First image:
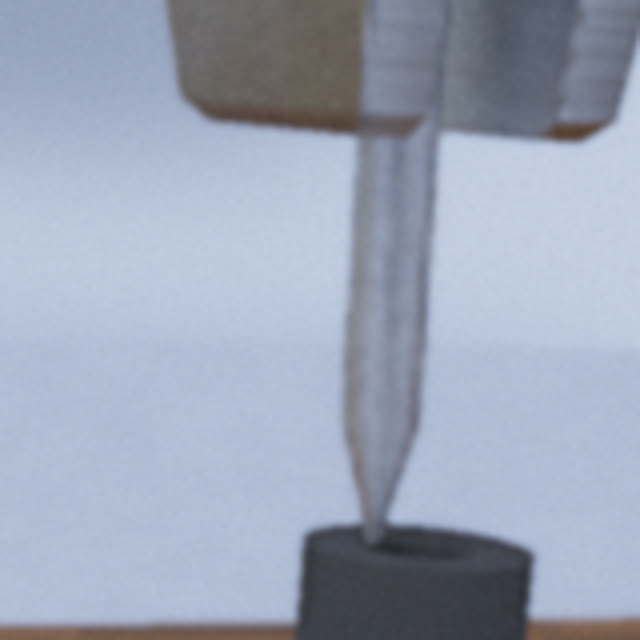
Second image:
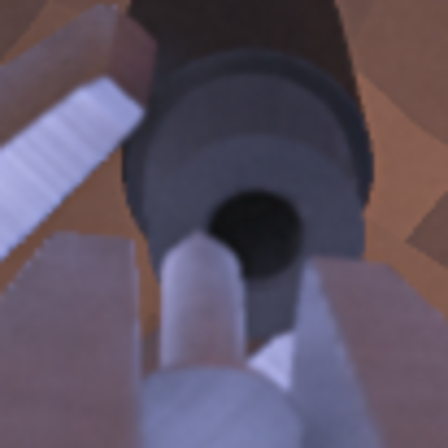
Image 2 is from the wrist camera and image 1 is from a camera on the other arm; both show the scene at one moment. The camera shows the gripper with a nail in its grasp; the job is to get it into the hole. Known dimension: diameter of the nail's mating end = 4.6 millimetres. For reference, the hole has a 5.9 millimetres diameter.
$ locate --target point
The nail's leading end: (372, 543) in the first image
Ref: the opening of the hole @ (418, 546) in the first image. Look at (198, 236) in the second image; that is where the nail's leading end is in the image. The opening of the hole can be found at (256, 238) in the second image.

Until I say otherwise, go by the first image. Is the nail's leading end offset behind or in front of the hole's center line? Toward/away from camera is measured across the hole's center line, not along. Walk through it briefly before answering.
The first image: leading end at (372, 543), hole at (418, 546)
The second image: leading end at (198, 236), hole at (256, 238)
Let g be the gap along the axis, d the offset away from the first image's camera, and s the offset to the right in the first image
s ≈ -2.6 mm
In the first image it looks -0.1 mm out along the axis: 0.98 g + 0.19 d = -0.1
In the second image it looks -3.4 mm across the axis (right is positive): 0.82 d + 0.57 s = -3.4
Solving: g = 0.4 mm, d = -2.3 mm
Final answer: In front
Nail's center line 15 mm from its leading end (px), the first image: (390, 267)
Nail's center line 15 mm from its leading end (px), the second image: (202, 329)
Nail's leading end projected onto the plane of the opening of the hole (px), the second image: (198, 234)
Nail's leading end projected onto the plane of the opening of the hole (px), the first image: (372, 550)
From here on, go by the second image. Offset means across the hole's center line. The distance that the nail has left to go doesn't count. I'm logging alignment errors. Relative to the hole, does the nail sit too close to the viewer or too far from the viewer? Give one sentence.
It sits too close to the viewer.
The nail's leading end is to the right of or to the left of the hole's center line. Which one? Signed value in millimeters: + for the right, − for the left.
-3.4
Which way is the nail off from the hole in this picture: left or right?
left
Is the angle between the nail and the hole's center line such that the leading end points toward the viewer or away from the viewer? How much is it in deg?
1° away
